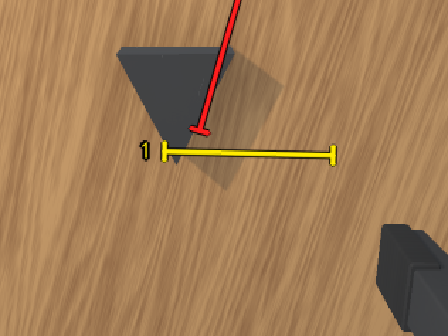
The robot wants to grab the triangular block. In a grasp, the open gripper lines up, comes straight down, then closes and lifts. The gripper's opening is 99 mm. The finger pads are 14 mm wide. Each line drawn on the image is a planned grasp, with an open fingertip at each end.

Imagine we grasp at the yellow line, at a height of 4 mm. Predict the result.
A finger catches its edge, and pushes it aside.
